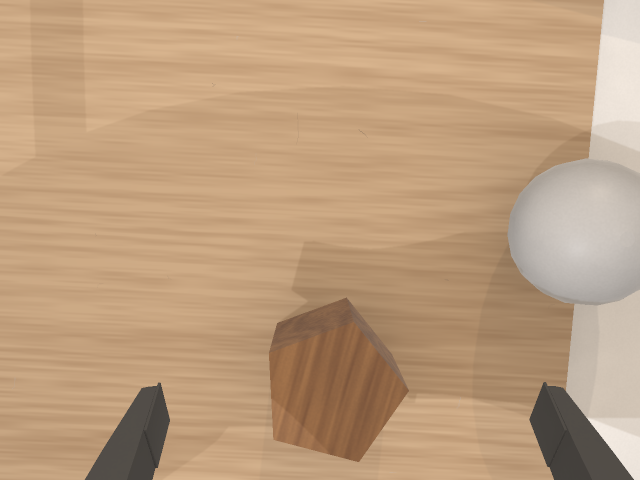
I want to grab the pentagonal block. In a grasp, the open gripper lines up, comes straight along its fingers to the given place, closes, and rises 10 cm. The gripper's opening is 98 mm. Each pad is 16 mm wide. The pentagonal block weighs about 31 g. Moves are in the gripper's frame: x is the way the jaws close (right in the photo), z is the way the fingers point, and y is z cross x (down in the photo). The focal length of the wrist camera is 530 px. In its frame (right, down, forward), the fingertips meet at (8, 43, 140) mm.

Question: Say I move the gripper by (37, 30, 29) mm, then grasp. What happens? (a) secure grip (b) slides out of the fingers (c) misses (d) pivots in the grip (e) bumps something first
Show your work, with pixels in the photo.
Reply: Open fingertips: (307, 386) and (593, 386)
Their height above the table: 23 mm
Way in: a finger hits the pentagonal block at (306, 448).
Answer: e
